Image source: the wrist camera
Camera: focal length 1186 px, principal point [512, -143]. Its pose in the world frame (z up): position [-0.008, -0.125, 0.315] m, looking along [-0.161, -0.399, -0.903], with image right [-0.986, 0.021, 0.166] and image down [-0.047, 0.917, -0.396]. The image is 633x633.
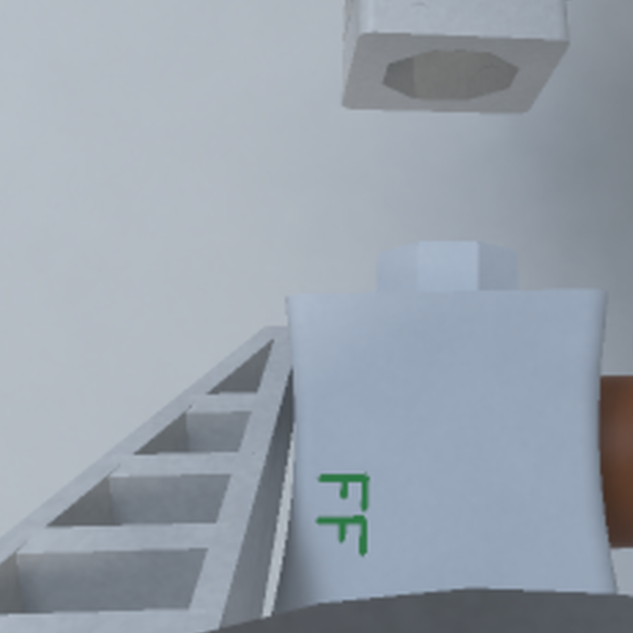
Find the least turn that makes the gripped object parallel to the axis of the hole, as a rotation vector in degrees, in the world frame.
[1, 0, 1]
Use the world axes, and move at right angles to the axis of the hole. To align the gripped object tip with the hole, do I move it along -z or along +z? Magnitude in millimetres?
+z, 1.4 mm
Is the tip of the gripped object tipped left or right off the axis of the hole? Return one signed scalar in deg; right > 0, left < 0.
1
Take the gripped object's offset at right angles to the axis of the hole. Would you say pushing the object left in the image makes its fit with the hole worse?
Yes
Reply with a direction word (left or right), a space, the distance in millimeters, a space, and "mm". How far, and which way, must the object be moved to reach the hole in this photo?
right 0.6 mm
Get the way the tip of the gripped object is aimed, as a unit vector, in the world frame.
[-0.02, -0.99, -0.14]
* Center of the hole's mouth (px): [450, 76]
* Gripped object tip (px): [447, 257]
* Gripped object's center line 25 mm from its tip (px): [446, 549]
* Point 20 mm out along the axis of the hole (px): [454, 270]
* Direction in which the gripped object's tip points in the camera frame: [-0.03, -0.85, 0.52]
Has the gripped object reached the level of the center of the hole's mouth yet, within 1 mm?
No
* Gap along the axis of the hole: 18.4 mm
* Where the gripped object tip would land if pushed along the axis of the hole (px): [444, 81]
